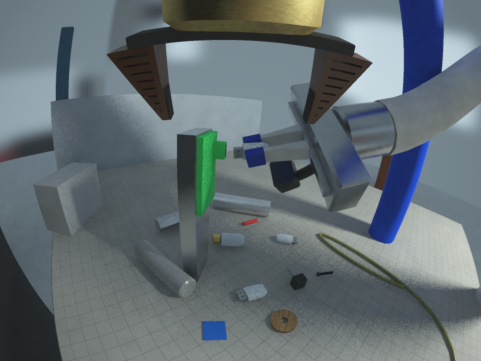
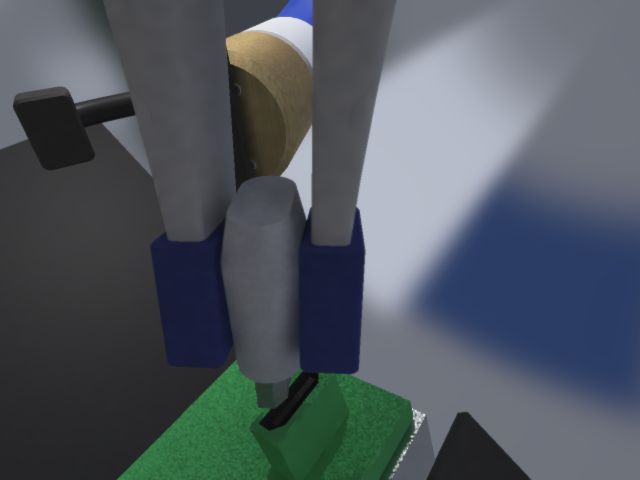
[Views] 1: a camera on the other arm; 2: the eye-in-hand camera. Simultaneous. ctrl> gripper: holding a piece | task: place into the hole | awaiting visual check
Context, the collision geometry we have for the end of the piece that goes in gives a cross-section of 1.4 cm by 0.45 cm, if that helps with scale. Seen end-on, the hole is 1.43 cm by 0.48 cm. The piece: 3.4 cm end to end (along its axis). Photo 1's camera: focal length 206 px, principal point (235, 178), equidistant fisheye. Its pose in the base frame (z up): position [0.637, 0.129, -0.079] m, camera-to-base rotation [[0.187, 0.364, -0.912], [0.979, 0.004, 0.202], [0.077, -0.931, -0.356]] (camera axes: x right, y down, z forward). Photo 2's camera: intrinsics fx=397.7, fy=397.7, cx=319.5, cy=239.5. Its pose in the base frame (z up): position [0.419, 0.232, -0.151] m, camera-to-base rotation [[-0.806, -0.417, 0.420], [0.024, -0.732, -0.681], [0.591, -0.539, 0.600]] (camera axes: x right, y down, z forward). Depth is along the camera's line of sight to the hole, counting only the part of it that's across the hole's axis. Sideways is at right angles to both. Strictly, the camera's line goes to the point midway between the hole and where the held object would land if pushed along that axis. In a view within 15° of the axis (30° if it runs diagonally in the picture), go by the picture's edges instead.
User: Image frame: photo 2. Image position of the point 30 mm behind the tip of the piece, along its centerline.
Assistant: (265, 224)
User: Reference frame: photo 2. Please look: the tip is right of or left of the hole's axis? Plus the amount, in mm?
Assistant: left, 0.6 mm
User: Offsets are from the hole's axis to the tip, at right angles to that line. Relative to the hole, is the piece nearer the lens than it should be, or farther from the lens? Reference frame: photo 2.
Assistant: Nearer
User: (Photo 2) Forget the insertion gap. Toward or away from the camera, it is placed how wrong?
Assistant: Too much toward the camera
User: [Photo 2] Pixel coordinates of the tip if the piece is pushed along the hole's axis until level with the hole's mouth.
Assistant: (291, 402)
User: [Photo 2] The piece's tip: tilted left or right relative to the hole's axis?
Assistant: left
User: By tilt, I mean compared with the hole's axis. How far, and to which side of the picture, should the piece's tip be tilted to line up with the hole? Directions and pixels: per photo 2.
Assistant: 13° to the right
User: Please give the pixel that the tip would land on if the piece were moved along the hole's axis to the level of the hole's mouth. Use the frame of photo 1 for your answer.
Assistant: (225, 151)
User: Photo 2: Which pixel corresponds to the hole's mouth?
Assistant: (293, 397)
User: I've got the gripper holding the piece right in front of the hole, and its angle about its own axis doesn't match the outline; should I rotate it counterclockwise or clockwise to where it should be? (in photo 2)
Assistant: Rotate it 34° clockwise.
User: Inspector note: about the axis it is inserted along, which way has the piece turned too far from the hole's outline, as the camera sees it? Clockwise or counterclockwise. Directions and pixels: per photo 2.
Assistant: counterclockwise
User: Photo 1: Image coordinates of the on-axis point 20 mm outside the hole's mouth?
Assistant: (245, 153)
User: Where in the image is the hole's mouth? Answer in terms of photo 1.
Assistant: (225, 150)
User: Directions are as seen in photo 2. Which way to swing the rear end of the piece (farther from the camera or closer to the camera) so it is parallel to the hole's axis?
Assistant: farther
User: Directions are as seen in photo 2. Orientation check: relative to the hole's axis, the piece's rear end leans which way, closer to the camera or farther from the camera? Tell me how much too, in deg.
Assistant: closer, 8°
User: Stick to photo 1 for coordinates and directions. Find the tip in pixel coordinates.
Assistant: (233, 152)
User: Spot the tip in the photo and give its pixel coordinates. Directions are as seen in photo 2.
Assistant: (278, 373)
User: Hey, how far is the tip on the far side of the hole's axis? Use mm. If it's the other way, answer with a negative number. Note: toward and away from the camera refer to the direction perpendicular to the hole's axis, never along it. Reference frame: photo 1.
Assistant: 0.5
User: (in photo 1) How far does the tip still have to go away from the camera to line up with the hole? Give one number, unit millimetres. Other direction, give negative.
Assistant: -0.5
